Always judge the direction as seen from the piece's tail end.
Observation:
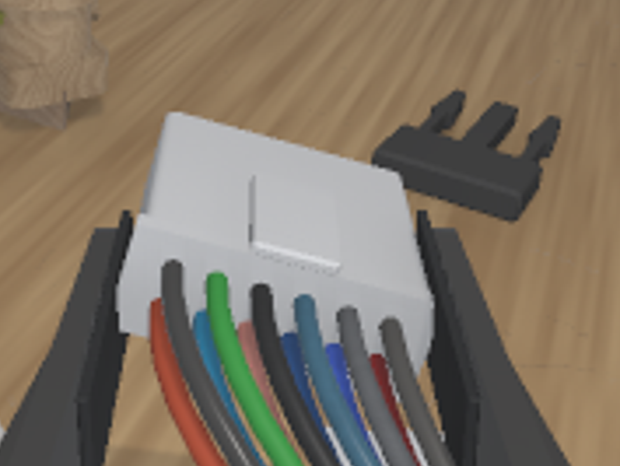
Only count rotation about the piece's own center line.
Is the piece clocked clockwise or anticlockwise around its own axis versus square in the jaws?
Clockwise
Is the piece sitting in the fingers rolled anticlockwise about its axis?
No
